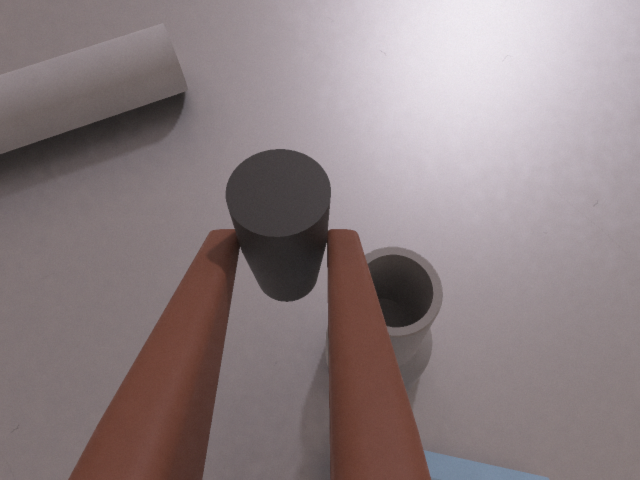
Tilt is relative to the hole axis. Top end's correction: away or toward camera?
toward
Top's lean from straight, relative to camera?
5° away from the camera.
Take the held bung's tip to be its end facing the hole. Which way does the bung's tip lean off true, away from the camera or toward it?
Toward
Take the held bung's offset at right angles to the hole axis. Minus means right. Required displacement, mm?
-24.6 mm
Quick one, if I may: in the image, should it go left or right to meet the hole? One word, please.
right
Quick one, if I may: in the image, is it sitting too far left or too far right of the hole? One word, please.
left
